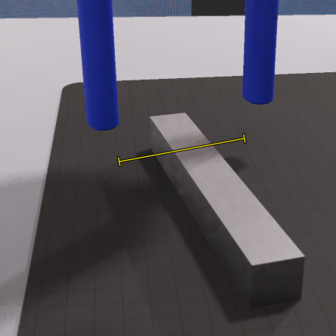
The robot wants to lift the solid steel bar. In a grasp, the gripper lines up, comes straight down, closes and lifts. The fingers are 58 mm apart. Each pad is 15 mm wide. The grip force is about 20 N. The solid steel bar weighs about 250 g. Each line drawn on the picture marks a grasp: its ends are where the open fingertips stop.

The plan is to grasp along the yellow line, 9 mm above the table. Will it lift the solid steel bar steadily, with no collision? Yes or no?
Yes
